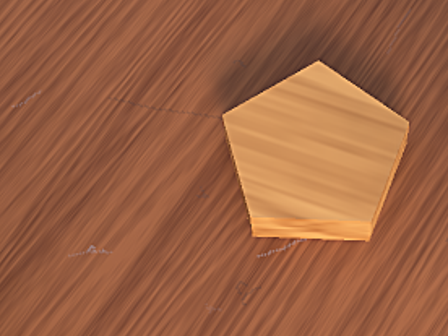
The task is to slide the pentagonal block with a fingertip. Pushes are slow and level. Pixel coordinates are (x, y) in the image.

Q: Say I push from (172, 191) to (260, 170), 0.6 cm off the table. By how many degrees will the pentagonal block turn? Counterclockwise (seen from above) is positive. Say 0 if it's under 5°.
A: 0
